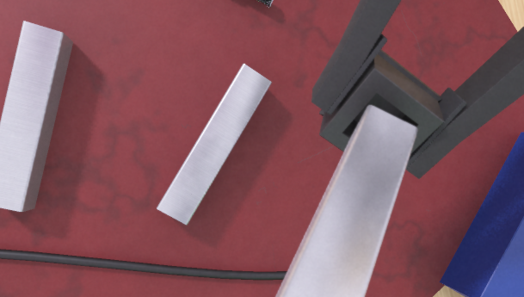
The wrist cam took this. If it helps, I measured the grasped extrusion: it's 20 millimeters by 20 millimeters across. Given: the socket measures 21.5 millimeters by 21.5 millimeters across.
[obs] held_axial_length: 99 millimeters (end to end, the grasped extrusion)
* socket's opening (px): x=379, y=128
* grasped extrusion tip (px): x=382, y=135
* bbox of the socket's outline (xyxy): [342, 92, 419, 161]
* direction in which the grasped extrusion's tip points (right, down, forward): [0.37, -0.70, 0.61]
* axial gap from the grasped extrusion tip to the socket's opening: 12.7 mm
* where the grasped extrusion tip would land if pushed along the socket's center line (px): x=381, y=120

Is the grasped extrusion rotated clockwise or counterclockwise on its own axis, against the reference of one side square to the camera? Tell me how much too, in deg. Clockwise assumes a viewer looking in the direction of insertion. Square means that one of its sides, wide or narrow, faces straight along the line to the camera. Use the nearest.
8° clockwise

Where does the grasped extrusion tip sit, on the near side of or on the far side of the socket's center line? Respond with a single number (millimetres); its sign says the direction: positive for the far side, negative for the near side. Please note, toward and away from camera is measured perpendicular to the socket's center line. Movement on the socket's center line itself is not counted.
-3.5

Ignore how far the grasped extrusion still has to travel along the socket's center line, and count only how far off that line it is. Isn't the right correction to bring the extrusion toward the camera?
No

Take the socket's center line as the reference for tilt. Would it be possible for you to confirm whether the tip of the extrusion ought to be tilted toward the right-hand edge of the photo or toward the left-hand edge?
It ought to be tilted toward the left-hand edge.

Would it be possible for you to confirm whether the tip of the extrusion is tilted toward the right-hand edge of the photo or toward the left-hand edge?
It is tilted toward the right-hand edge.

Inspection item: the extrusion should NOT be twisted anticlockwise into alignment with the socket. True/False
True

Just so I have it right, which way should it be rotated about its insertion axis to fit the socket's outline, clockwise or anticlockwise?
Clockwise

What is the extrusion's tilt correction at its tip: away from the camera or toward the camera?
The tip needs 11° away from the camera.
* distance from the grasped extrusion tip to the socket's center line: 3.6 mm
